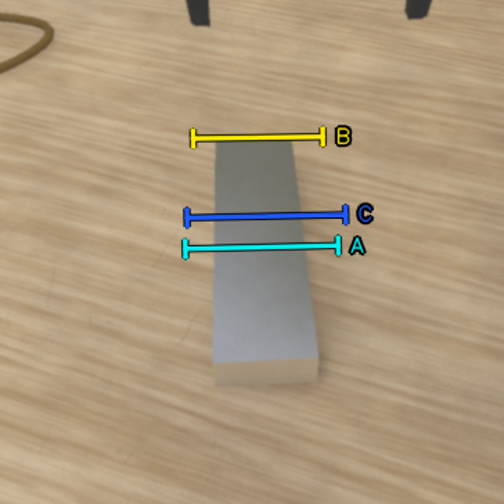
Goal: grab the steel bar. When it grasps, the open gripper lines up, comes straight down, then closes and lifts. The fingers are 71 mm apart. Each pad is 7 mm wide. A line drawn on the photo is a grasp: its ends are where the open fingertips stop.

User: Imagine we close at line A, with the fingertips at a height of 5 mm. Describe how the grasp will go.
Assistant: It's held firmly, and lifts cleanly.
